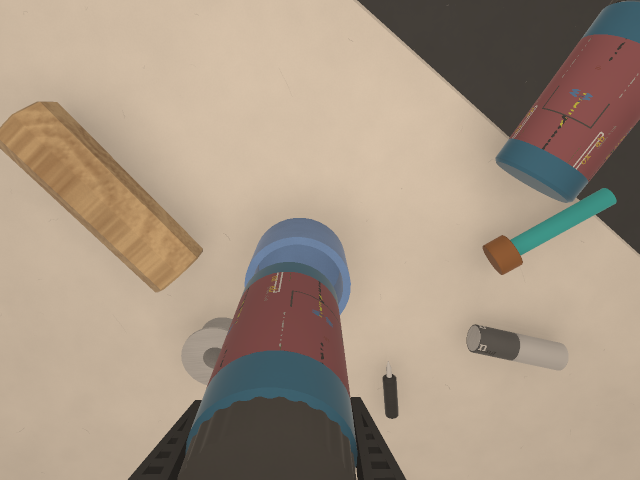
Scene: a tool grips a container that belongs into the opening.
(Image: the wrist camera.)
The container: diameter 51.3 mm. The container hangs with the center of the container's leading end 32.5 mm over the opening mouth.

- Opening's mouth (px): (297, 287)
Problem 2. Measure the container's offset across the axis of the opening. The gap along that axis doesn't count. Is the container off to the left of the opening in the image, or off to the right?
It's off to the left.
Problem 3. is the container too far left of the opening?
yes
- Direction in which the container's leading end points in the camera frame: [-0.02, -0.32, 0.95]
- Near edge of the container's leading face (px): (294, 264)
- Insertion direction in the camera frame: [-0.02, -0.32, 0.95]
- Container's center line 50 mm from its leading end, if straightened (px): (283, 362)
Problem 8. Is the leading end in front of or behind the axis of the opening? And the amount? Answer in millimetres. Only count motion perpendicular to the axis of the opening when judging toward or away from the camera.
In front, 5 mm
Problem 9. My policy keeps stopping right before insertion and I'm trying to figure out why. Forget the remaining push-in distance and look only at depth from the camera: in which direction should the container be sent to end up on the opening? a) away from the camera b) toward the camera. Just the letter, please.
a
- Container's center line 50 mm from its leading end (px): (283, 362)
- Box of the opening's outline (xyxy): [252, 244, 343, 327]
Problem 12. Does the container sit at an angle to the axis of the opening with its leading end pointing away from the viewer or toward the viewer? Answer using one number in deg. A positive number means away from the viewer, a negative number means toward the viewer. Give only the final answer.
0
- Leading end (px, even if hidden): (290, 305)
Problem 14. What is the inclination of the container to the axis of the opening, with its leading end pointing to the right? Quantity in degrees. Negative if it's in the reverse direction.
0
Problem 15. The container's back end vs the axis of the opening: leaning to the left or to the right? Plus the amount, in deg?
0 deg
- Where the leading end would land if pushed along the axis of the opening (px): (292, 279)
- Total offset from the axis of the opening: 6 mm
